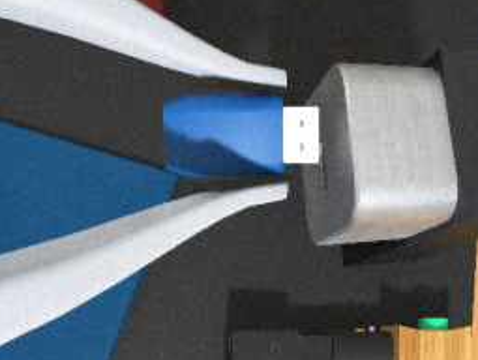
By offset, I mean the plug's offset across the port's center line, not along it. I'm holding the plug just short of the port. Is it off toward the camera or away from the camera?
It's off toward the camera.
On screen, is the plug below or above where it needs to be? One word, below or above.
above
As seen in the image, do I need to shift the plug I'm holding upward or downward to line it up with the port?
downward
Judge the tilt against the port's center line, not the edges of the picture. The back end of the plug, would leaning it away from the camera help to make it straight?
No
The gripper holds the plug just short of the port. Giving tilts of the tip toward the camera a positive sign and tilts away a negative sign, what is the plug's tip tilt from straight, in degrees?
+11°
